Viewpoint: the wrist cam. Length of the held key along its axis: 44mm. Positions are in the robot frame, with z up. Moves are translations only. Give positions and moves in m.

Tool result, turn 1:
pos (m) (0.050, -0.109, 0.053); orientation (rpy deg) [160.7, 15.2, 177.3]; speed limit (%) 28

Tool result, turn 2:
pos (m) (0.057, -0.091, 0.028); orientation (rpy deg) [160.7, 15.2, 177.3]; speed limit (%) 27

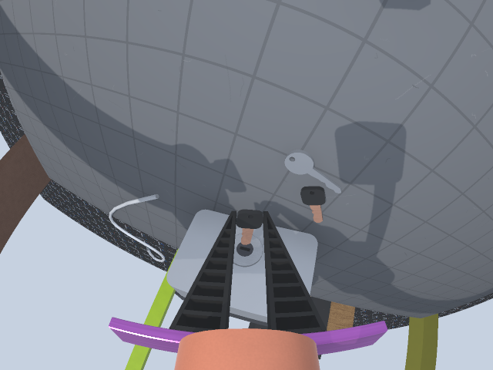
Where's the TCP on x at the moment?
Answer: 0.057

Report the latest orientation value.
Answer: [160.7, 15.2, 177.3]

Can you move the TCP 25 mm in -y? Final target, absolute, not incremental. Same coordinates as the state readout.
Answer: (0.057, -0.116, 0.028)

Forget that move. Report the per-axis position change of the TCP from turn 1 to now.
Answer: (0.007, 0.018, -0.025)
